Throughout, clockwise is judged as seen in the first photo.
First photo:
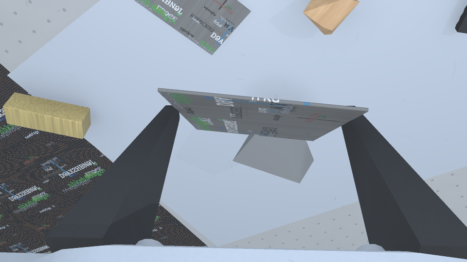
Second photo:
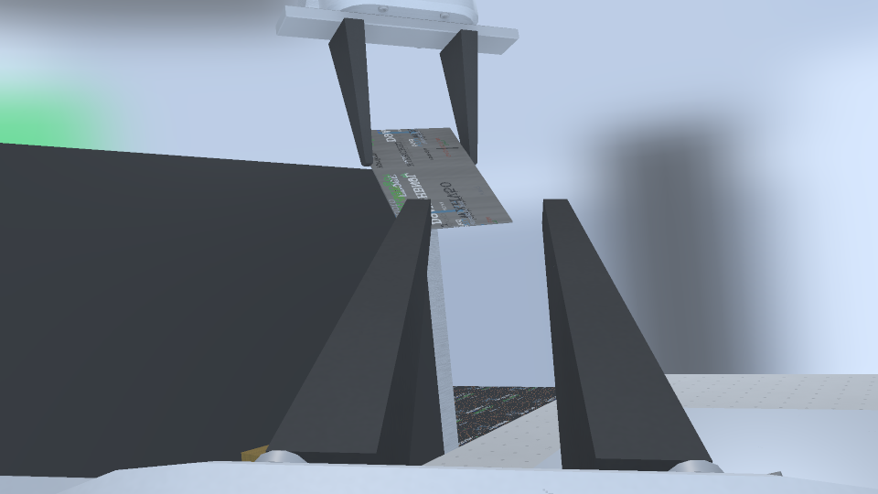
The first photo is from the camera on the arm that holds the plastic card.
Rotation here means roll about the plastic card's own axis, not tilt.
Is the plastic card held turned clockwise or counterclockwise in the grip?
clockwise

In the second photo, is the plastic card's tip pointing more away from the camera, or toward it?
toward
